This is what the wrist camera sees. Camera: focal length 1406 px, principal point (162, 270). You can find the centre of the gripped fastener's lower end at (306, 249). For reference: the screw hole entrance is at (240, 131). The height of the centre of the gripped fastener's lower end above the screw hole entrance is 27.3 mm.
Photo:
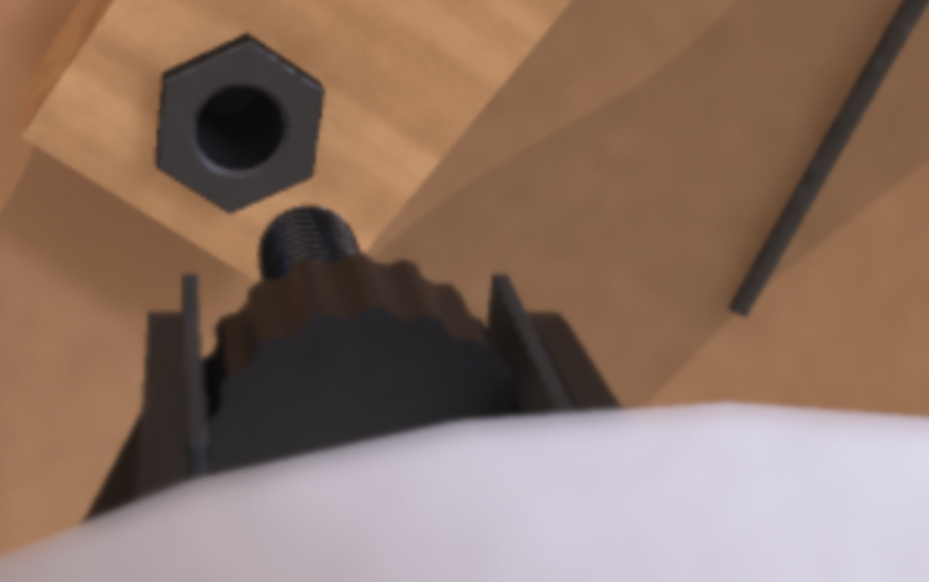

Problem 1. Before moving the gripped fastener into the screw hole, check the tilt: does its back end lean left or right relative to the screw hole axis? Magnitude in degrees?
Left, 1 degree

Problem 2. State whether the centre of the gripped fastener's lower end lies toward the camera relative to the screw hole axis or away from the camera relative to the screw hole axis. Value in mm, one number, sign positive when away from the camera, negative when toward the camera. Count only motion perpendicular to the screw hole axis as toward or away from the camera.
3.4

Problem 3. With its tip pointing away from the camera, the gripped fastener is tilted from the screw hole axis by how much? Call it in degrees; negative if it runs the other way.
3

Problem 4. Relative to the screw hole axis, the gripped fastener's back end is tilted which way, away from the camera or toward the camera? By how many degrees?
Toward, 3 degrees

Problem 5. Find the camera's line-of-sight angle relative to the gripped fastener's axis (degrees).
24 degrees

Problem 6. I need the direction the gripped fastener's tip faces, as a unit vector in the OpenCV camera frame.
[-0.01, -0.40, 0.92]

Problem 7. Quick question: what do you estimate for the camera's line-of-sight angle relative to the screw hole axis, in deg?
21 degrees

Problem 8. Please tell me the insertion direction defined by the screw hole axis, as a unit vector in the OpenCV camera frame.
[-0.04, -0.44, 0.90]

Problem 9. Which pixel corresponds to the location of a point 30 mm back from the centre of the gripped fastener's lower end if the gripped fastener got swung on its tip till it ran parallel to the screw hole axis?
(357, 410)

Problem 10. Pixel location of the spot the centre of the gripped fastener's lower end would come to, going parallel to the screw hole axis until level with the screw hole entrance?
(274, 149)

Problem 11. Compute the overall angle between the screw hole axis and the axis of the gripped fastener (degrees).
3 degrees
